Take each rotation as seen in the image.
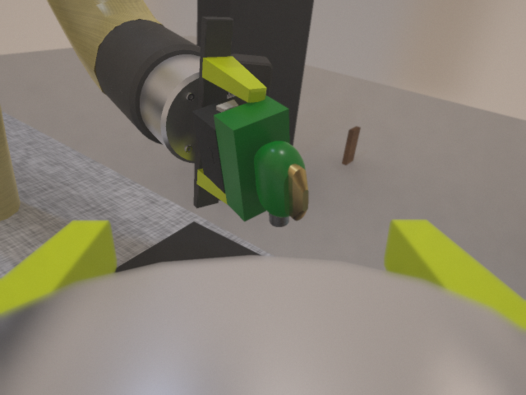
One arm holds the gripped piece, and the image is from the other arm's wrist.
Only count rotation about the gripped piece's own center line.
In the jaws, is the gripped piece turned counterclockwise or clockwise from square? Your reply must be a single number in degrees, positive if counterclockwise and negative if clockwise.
13

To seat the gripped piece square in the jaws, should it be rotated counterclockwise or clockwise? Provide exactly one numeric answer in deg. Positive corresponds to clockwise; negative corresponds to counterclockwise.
13
